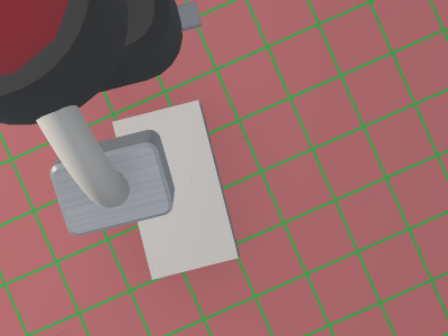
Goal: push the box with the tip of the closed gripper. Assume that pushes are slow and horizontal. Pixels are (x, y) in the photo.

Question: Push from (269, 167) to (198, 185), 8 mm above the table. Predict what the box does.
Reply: It slides along with almost no turn.
